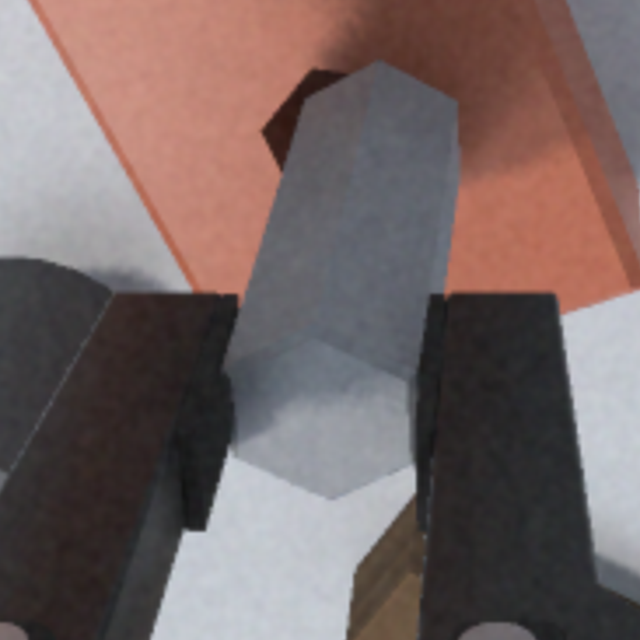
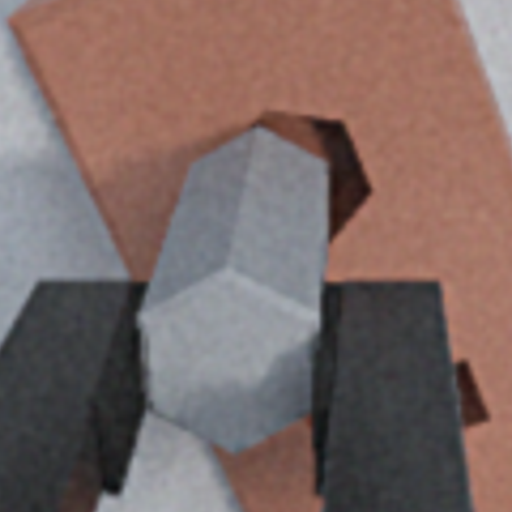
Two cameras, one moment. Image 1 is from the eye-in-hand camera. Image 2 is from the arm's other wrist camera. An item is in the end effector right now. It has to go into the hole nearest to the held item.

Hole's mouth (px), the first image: x=348, y=143
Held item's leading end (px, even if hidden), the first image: x=384, y=135
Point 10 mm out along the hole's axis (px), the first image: x=339, y=189
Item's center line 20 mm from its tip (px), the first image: x=362, y=235
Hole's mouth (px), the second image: x=295, y=180
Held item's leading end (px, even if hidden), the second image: x=260, y=198
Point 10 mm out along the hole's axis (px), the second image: x=289, y=208
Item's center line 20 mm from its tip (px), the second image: x=250, y=256
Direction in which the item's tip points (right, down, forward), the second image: [-0.03, -0.36, 0.93]
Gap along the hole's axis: 1.6 mm
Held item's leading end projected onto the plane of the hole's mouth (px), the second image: x=262, y=194
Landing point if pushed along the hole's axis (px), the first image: x=385, y=128

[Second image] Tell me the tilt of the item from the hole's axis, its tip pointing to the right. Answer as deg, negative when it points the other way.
-1

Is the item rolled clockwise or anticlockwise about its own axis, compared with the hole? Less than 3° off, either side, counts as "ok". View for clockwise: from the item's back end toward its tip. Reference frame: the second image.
Clockwise

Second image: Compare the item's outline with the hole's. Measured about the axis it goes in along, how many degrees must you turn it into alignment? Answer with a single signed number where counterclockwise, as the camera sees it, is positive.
+21 degrees

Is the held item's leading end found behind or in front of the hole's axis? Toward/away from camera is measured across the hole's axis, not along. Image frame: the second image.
Behind

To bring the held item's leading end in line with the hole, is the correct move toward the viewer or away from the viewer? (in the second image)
Toward

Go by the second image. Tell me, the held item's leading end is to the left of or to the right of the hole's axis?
Left

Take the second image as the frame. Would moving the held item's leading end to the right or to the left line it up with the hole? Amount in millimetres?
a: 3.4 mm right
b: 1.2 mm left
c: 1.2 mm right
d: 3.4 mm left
a

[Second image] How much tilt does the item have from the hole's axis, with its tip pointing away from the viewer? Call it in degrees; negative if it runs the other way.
2

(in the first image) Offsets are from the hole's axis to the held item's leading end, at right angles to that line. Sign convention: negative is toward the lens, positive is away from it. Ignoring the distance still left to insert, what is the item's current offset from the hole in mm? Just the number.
-2.5

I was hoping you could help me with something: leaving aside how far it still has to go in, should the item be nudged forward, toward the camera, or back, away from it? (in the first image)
back
